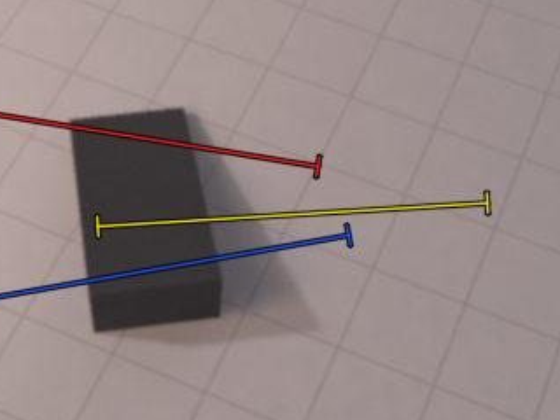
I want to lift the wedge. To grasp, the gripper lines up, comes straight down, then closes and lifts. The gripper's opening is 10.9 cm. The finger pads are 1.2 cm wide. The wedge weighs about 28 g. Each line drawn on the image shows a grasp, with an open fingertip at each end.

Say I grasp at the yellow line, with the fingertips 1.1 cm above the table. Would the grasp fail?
Yes
